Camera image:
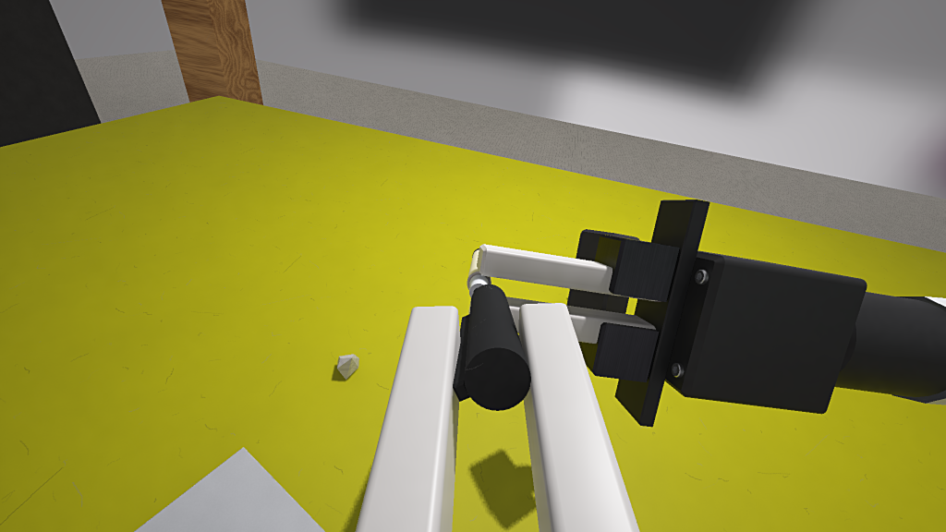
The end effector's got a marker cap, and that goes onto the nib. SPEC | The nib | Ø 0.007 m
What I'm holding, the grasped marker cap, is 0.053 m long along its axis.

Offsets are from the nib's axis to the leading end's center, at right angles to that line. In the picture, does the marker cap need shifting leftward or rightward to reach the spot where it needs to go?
It needs shifting leftward.
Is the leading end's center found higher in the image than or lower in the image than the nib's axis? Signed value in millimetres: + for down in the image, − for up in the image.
0.1
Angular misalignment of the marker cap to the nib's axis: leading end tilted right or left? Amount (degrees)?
Left, 1°
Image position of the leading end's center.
[488, 301]
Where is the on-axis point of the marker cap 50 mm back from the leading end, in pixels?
[496, 370]
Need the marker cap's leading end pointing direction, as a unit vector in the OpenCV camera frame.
[0.01, -0.14, 0.99]
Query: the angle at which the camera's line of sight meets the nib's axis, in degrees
13°
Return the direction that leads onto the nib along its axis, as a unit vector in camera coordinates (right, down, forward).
[0.03, -0.15, 0.99]
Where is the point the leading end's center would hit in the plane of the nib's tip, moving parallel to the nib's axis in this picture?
[488, 300]
